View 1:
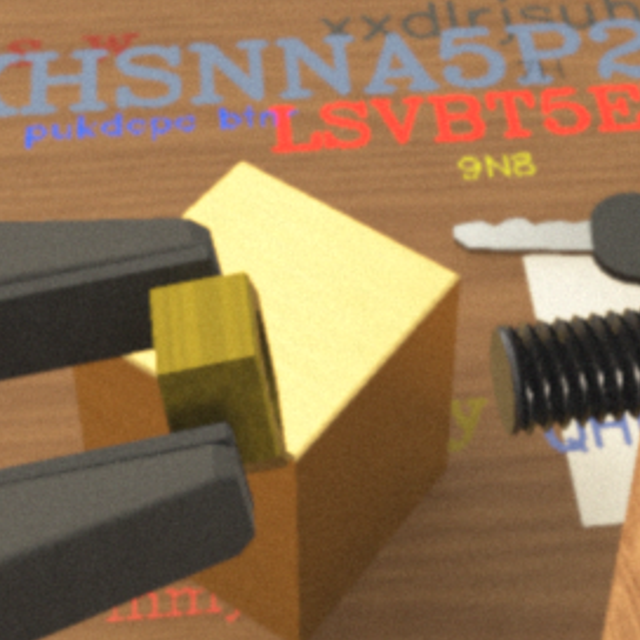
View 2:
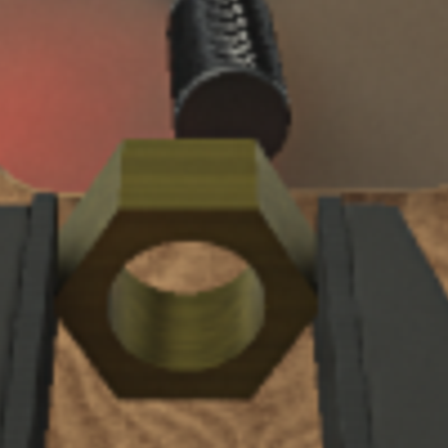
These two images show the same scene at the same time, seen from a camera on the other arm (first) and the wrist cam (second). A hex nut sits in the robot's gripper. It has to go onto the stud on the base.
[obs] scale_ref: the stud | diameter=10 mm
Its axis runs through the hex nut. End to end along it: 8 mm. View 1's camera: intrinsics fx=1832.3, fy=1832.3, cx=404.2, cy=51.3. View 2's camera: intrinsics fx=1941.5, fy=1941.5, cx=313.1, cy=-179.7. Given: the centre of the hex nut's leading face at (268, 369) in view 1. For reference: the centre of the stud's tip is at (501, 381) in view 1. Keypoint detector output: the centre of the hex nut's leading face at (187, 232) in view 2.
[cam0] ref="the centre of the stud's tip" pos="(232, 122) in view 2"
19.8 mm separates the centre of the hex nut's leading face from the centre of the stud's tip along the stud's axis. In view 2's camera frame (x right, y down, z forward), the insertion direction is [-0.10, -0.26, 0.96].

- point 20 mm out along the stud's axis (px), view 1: (273, 412)
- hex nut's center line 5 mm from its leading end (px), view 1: (212, 380)
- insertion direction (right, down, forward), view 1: [0.98, -0.11, 0.16]
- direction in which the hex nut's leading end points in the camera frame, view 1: [0.98, -0.19, 0.04]
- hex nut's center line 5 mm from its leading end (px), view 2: (186, 275)
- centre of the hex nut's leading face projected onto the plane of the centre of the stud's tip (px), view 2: (178, 118)
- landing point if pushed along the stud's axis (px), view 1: (490, 339)
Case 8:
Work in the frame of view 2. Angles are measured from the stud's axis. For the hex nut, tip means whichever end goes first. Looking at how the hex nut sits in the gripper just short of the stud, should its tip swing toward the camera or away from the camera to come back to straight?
Its tip should swing 8° away from the camera.
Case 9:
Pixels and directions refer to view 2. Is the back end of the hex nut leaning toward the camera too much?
No
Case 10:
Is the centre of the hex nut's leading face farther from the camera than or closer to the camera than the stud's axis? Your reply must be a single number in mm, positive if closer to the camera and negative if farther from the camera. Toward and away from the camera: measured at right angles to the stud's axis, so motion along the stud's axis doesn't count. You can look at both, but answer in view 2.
+0.9
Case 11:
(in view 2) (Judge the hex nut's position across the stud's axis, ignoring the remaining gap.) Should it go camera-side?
No.
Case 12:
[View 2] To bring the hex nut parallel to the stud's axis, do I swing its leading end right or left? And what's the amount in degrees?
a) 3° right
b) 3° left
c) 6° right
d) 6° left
b
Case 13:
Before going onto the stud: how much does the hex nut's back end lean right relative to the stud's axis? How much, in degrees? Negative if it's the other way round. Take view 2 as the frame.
-3
